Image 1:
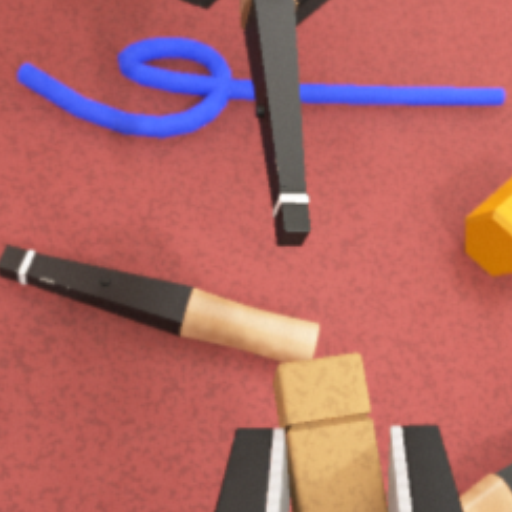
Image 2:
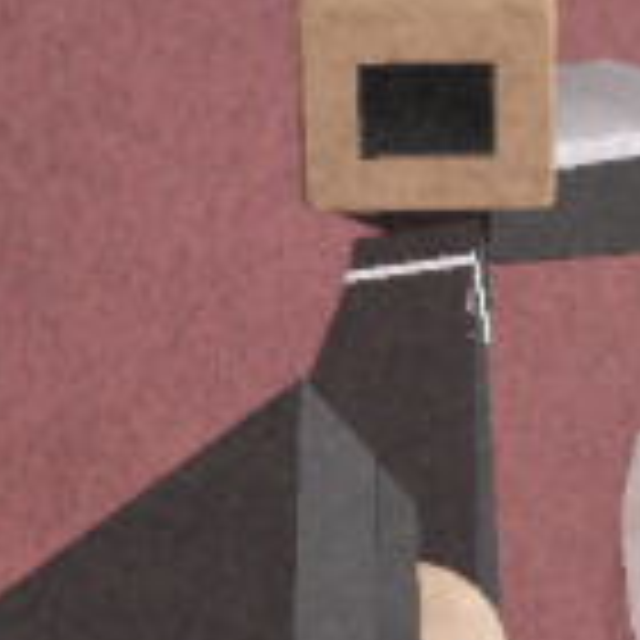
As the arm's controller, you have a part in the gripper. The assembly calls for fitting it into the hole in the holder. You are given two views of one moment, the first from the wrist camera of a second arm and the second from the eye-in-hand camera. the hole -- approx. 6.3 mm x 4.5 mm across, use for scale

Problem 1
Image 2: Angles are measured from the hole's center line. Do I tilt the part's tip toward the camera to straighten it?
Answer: Yes.
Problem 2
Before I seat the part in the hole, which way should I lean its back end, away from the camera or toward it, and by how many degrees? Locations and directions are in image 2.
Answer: Away from the camera, by 3 degrees.
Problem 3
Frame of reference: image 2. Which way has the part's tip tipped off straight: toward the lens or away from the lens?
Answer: Away from the lens, by 3°.
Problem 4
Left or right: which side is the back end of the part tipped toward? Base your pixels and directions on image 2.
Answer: Left
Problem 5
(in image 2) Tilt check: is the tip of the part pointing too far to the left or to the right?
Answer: right
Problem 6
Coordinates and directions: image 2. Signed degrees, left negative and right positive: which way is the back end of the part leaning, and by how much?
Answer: -3°
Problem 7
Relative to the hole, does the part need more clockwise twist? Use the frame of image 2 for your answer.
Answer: Yes.
